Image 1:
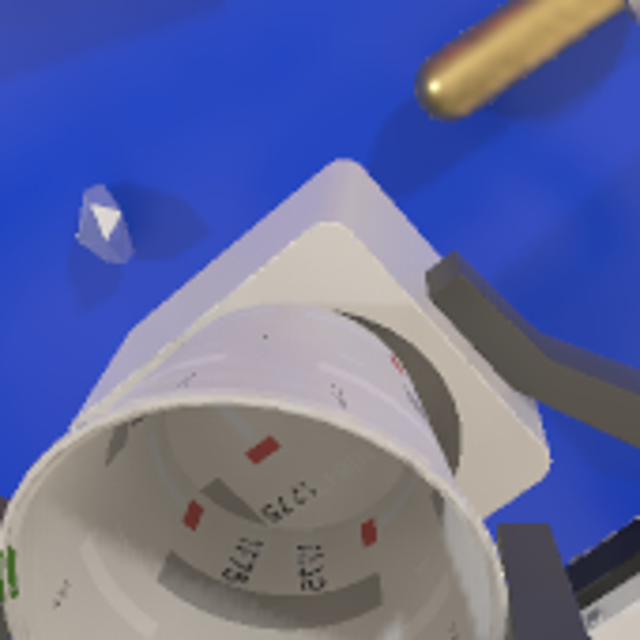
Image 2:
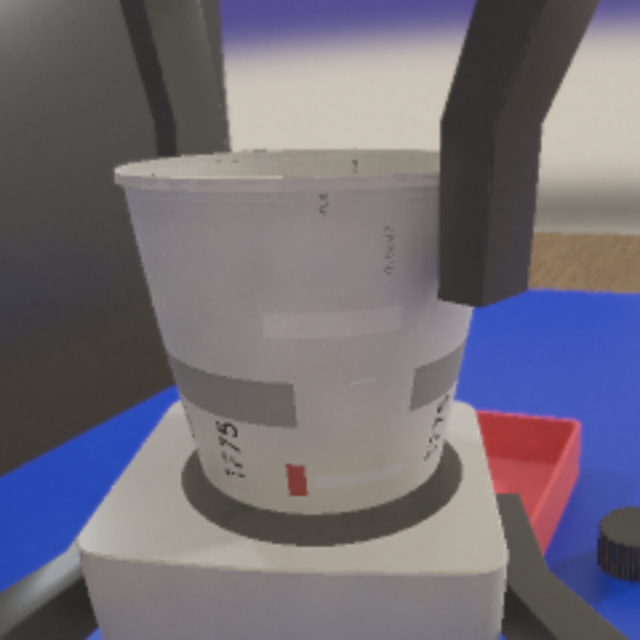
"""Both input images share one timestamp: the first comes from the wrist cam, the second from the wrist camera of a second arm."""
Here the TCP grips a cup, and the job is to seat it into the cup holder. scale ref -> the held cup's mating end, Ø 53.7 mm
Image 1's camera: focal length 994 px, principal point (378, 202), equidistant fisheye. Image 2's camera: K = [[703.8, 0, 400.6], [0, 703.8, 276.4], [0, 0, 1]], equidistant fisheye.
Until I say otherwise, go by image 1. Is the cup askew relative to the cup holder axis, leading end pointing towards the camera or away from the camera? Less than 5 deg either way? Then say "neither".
neither
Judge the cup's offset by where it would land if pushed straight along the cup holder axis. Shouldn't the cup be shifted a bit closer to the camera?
No
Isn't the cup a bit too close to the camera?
Yes
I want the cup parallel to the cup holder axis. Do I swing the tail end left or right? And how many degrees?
0 deg
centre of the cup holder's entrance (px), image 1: (314, 443)
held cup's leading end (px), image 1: (288, 423)
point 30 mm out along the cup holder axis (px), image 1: (301, 524)
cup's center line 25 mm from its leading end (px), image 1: (274, 487)
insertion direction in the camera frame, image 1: [0.02, -0.27, 0.96]
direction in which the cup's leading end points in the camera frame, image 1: [0.02, -0.27, 0.96]
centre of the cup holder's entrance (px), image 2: (321, 465)
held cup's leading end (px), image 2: (320, 450)
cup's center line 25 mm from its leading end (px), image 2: (316, 345)
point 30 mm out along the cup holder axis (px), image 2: (315, 334)
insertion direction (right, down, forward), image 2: [0.00, 0.97, 0.23]
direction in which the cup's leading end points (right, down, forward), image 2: [0.00, 0.97, 0.23]
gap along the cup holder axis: 0 mm
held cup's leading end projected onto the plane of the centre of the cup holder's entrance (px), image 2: (320, 450)
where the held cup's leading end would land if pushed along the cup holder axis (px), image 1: (288, 422)
